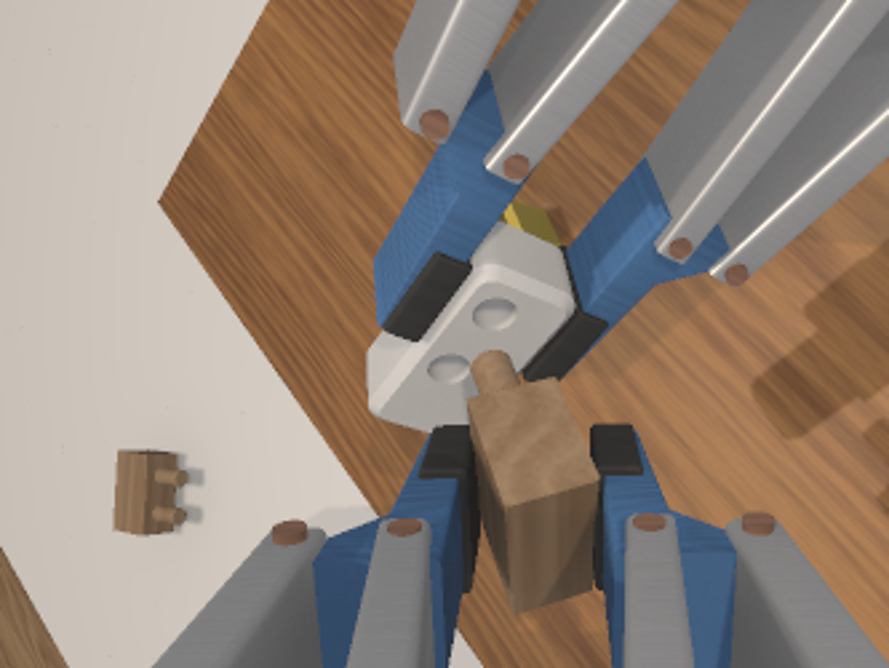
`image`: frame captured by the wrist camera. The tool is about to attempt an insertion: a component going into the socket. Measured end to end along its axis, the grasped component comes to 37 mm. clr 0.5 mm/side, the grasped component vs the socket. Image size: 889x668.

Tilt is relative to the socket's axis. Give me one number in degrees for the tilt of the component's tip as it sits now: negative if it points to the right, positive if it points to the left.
+10°

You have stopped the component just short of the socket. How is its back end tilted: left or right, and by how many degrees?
Right, 10°

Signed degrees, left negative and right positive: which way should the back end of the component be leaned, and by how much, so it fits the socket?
-10°

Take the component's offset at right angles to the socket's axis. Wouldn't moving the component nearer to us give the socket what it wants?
Yes

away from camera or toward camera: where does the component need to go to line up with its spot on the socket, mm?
toward camera, 4 mm

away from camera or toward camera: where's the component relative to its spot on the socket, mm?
away from camera, 4 mm

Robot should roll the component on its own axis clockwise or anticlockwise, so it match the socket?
clockwise

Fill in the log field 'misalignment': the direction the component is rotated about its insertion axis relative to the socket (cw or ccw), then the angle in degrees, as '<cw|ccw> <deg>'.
ccw 35

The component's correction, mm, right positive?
-2 mm

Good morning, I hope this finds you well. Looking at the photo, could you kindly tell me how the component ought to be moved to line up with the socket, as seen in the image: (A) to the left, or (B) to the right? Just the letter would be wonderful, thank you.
A

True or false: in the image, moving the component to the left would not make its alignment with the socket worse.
True
